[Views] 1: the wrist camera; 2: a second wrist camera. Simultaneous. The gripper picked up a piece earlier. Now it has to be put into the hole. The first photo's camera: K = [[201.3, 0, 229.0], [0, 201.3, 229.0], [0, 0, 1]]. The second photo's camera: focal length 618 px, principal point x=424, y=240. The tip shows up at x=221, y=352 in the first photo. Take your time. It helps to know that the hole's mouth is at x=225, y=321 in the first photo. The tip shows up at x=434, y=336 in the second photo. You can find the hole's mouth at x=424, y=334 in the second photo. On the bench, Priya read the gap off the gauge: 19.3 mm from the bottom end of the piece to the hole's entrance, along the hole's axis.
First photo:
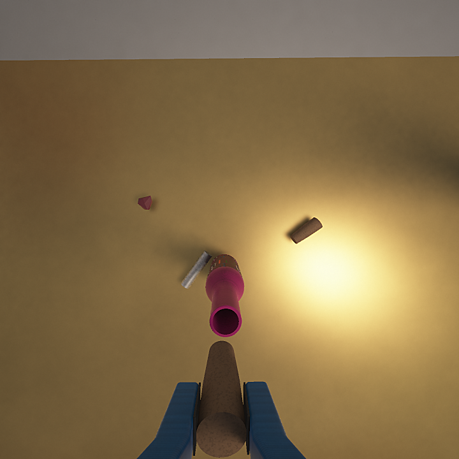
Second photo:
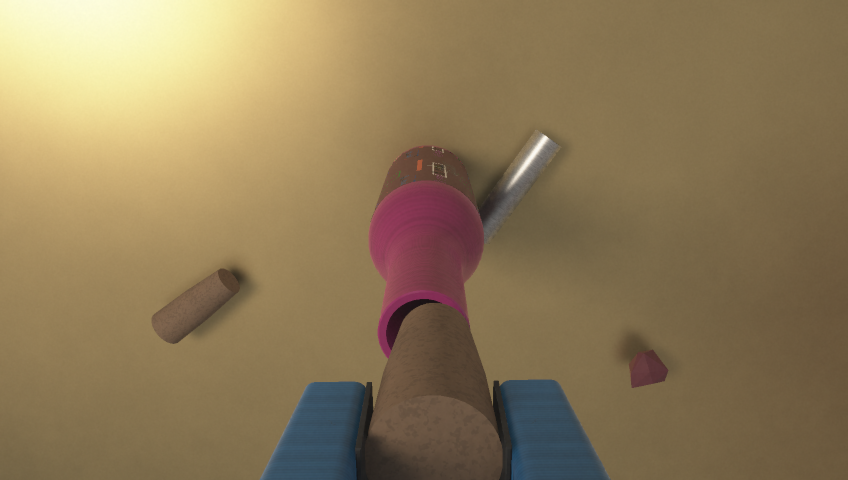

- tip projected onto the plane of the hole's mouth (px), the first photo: x=221, y=334
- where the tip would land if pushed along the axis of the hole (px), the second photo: x=434, y=300

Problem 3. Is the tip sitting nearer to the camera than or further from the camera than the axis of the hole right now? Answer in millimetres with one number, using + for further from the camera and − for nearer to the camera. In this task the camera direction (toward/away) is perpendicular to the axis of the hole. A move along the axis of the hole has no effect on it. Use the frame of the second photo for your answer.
-9

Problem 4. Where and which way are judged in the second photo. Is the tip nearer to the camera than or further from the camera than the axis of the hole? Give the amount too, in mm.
nearer, 9 mm

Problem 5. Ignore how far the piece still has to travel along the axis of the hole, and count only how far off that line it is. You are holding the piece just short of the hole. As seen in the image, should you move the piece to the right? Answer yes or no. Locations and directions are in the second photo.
No
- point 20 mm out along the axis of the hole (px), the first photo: x=226, y=338

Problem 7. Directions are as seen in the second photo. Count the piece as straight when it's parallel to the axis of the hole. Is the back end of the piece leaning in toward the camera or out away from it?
toward

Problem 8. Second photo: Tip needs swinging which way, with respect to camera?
Toward the camera.
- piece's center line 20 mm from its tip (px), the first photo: x=221, y=381

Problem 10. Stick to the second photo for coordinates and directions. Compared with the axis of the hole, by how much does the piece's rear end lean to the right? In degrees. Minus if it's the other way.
-1
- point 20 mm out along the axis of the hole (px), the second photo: x=423, y=376

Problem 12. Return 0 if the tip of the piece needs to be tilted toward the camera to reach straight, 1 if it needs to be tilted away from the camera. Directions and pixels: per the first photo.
1

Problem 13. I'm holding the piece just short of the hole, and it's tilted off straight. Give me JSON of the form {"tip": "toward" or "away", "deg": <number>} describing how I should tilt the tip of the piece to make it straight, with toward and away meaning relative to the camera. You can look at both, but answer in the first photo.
{"tip": "away", "deg": 4}
